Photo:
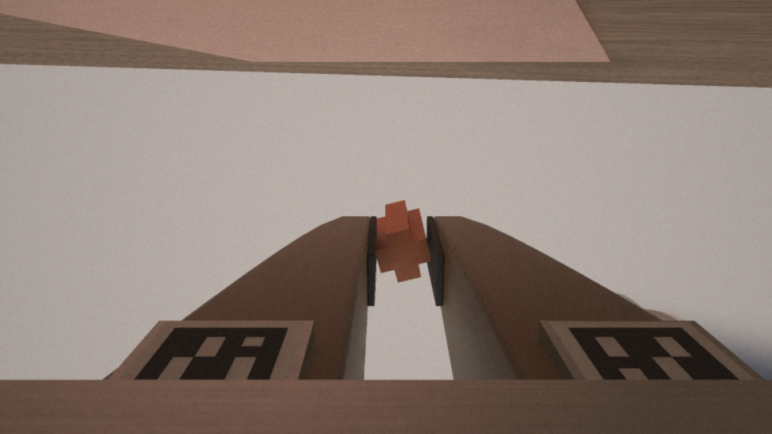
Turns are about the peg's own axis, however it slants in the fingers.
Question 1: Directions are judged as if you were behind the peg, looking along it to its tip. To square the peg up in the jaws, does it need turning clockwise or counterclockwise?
clockwise
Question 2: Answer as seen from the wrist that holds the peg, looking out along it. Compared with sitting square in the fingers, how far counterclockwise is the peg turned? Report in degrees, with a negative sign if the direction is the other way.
14
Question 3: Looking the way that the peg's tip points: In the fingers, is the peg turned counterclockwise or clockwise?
counterclockwise
